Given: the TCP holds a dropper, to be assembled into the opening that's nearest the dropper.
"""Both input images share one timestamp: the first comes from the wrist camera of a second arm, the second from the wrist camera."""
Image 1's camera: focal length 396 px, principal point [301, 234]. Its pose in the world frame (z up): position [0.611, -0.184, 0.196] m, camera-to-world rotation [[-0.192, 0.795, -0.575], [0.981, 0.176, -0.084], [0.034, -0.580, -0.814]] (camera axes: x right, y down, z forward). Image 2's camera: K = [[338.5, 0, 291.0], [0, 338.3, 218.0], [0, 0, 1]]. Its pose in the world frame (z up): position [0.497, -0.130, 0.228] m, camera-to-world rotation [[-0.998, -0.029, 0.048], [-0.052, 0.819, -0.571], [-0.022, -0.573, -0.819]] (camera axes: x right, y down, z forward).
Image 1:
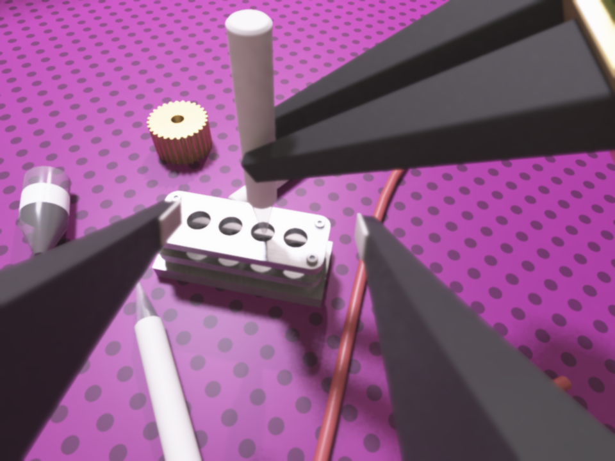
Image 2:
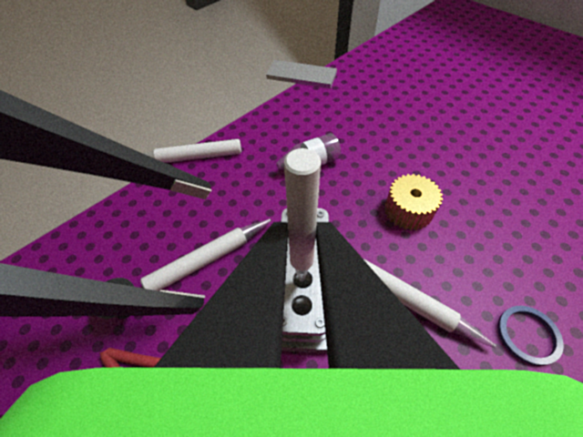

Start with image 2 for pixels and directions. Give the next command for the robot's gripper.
Move the dropper 0.7 mm to the right and 1.0 mm further from the camera. Then slide it straight in.
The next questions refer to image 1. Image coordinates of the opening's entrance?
[262, 231]
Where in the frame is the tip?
[264, 231]
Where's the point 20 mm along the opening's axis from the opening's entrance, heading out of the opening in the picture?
[260, 206]
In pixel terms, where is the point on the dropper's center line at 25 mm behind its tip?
[261, 199]
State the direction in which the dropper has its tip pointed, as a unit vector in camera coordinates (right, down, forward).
[-0.03, 0.58, 0.81]
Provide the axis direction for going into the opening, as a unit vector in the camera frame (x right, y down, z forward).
[-0.03, 0.58, 0.81]
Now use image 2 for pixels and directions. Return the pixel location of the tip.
[301, 279]
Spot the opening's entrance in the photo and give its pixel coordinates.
[302, 279]
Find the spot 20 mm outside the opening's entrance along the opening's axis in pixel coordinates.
[302, 264]
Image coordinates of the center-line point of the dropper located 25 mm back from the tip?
[301, 260]
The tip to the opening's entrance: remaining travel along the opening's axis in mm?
1.1 mm
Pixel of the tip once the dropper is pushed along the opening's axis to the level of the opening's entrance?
[301, 280]
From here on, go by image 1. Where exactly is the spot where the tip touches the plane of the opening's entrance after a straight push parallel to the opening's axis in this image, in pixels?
[264, 233]
